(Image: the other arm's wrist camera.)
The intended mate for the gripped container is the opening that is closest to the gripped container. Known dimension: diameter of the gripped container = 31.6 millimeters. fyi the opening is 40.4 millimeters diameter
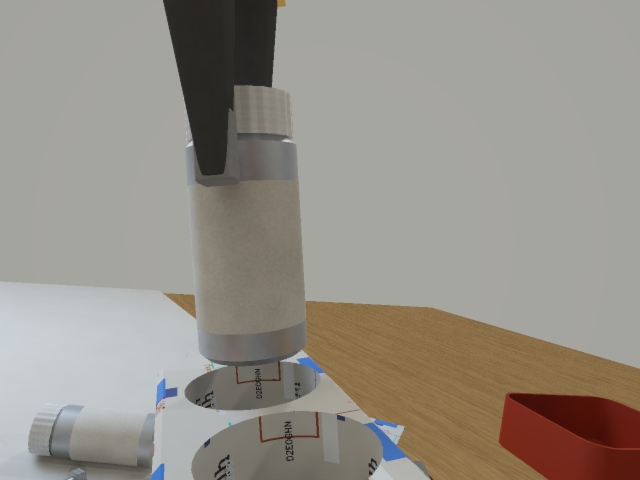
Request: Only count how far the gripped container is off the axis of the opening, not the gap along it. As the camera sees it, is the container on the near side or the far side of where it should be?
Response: the near side
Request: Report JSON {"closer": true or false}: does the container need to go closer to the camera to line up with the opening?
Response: {"closer": false}
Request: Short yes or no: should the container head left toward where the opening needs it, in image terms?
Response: Yes
